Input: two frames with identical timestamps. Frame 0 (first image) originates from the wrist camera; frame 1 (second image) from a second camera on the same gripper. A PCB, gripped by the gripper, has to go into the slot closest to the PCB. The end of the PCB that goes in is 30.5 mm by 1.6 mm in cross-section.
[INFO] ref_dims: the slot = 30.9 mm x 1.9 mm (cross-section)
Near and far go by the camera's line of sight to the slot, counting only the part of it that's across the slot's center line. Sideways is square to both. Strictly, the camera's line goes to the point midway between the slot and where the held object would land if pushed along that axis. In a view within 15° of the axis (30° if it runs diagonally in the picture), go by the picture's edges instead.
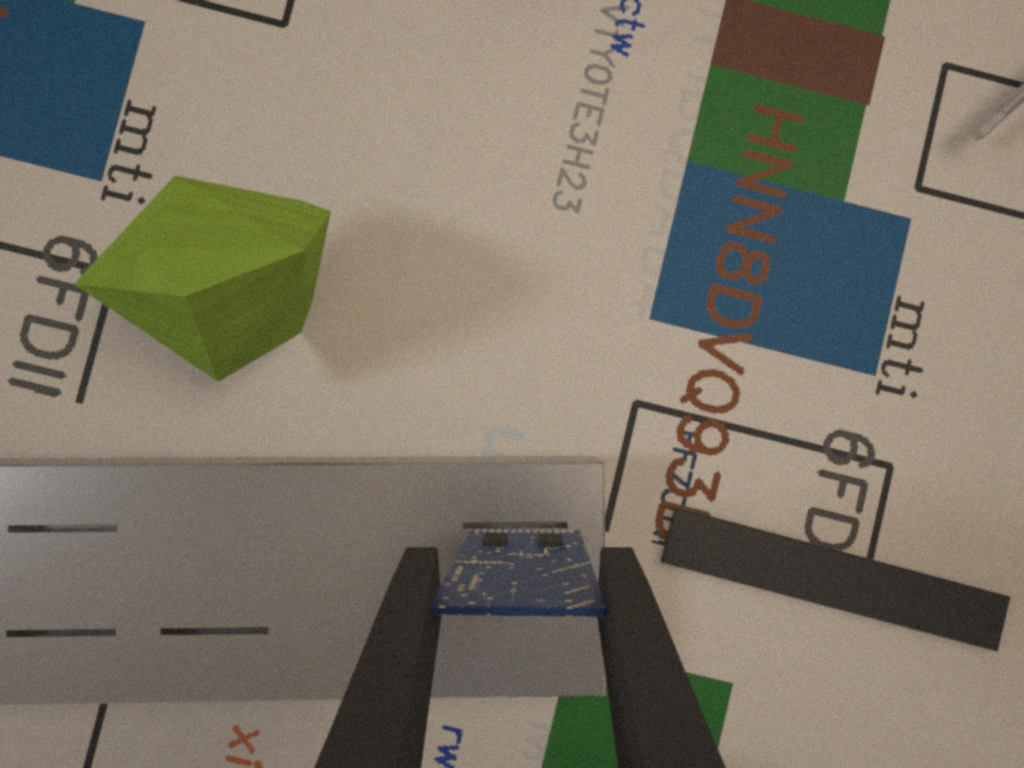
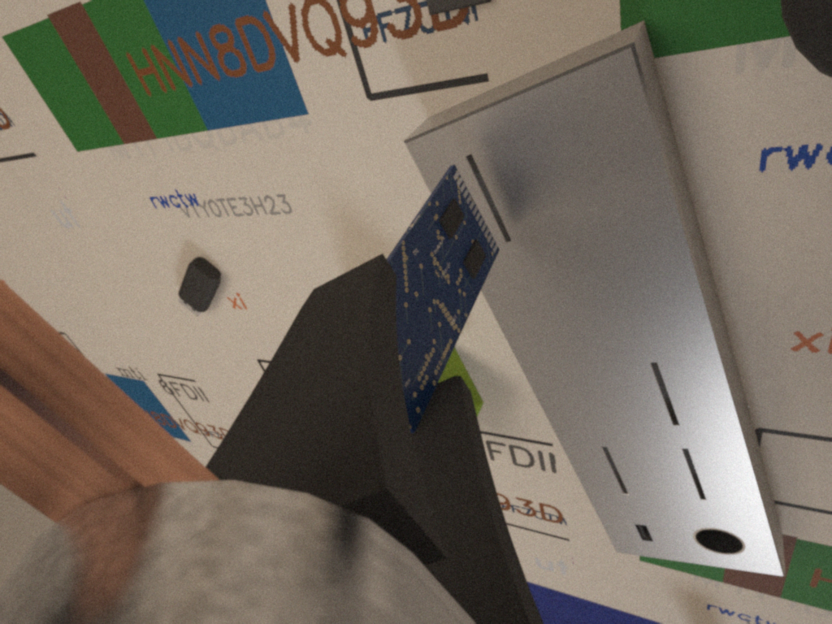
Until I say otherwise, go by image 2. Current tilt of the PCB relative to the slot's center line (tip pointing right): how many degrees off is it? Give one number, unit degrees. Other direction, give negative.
-3

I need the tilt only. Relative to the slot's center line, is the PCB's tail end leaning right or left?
right

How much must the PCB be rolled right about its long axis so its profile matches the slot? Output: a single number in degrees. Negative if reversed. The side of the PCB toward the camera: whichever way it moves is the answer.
0

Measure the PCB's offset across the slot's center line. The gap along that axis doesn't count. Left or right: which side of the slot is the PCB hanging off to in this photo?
left

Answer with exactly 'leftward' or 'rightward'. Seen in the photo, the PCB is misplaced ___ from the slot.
leftward

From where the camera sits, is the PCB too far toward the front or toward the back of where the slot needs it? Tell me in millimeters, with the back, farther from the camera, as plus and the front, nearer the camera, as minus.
-1 mm

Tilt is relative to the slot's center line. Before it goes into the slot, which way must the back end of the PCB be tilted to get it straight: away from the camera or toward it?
The back end must be tilted 2° toward the camera.

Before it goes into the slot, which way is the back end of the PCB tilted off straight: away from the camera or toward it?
The back end is tilted 2° away from the camera.

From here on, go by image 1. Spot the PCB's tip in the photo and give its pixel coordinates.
(525, 532)

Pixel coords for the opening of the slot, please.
(515, 525)

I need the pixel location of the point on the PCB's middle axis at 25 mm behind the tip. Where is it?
(523, 552)

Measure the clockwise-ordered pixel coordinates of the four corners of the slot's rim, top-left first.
(463, 522), (567, 522), (567, 528), (463, 529)

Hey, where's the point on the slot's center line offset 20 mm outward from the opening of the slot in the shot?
(518, 540)

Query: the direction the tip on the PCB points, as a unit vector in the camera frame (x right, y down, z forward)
[0.04, 0.03, 1.00]

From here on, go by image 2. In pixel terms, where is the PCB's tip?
(476, 209)

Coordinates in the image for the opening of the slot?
(489, 200)

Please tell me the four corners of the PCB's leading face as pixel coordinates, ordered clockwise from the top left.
(450, 165), (454, 163), (499, 249), (495, 250)

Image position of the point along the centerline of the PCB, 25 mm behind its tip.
(447, 260)

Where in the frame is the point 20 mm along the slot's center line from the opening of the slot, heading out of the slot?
(467, 234)

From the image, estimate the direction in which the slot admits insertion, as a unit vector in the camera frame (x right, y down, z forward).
[0.41, -0.62, 0.67]

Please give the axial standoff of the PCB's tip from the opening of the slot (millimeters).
10

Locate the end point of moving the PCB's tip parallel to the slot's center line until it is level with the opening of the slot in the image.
(486, 193)

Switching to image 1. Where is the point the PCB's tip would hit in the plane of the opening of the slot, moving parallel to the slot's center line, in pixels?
(523, 525)

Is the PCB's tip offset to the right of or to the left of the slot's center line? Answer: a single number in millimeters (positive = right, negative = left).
2

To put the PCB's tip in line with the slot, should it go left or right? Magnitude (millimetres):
2 mm left
